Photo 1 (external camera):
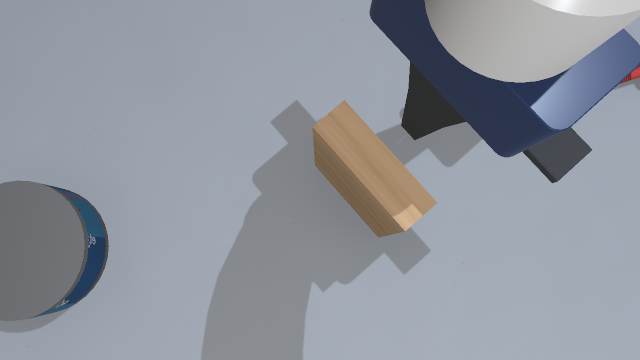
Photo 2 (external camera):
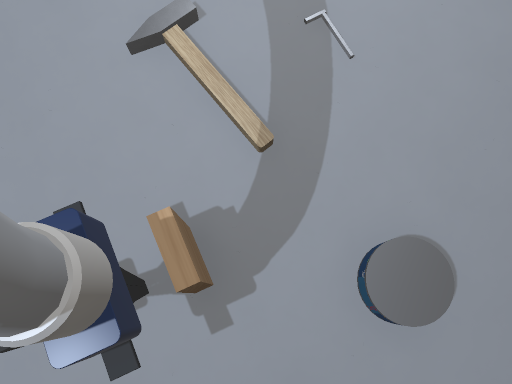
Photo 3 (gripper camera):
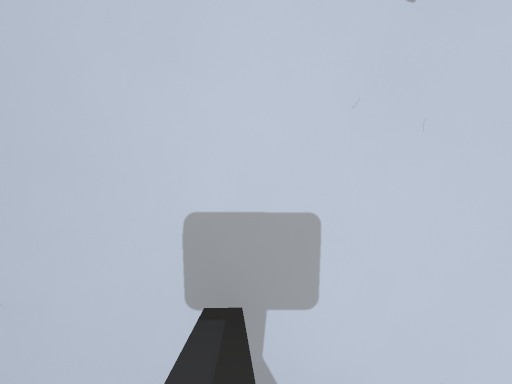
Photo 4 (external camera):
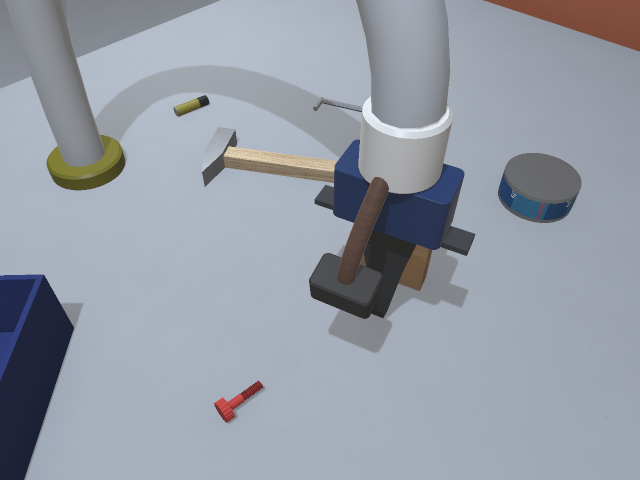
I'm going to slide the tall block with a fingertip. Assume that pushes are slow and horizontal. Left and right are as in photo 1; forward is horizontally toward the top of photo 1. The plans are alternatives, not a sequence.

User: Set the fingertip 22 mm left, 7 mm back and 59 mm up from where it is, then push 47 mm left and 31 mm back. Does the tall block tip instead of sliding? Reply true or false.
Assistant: true

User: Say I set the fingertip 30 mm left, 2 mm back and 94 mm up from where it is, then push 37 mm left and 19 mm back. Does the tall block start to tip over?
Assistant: Yes
